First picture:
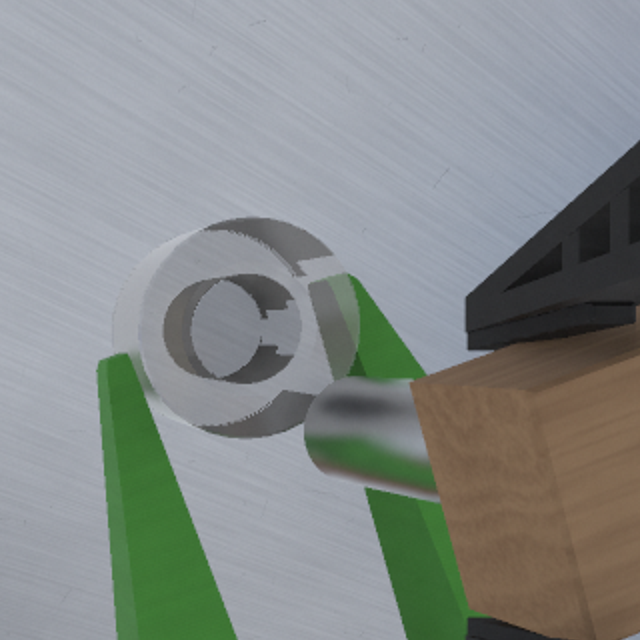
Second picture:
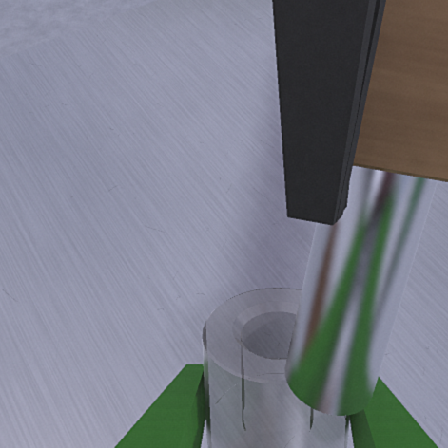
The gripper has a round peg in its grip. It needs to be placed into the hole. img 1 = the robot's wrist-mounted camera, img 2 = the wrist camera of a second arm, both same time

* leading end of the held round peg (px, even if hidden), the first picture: [351, 429]
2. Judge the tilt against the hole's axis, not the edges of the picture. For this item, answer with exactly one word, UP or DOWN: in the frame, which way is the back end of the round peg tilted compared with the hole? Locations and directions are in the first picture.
UP
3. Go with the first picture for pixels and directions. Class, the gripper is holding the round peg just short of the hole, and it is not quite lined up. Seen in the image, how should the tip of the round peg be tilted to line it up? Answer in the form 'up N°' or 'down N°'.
up 1.6°
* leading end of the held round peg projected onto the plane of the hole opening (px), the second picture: [327, 392]
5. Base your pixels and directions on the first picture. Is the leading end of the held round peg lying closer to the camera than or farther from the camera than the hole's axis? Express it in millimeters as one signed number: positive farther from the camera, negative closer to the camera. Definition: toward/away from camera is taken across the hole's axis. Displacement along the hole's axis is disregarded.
15.3
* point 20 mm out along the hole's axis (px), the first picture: [291, 329]
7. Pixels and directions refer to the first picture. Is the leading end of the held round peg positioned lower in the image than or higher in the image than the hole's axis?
lower
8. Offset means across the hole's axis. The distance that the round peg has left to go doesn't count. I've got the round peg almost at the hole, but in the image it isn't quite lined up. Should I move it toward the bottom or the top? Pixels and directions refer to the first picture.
top
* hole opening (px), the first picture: [249, 329]
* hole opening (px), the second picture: [278, 326]
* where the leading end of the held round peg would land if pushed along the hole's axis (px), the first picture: [345, 427]
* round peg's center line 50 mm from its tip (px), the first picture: [607, 465]
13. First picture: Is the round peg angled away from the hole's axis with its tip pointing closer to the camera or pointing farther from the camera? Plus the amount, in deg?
closer, 9.6°
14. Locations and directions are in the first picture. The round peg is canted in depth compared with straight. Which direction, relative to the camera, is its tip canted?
Toward the camera
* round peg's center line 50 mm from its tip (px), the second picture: [407, 74]
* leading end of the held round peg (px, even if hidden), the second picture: [327, 380]
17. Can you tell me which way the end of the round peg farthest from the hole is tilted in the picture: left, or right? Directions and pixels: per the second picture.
Right
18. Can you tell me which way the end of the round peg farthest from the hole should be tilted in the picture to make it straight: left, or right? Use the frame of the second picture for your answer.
Left
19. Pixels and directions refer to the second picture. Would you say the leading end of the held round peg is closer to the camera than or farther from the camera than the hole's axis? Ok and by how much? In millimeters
closer, 16.9 mm
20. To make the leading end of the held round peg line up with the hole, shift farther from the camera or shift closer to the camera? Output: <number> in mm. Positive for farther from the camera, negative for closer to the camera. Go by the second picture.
16.9
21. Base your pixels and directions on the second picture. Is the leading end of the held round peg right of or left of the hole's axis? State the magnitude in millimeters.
right, 9.1 mm
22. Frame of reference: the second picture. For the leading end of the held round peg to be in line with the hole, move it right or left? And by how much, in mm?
left, 9.1 mm
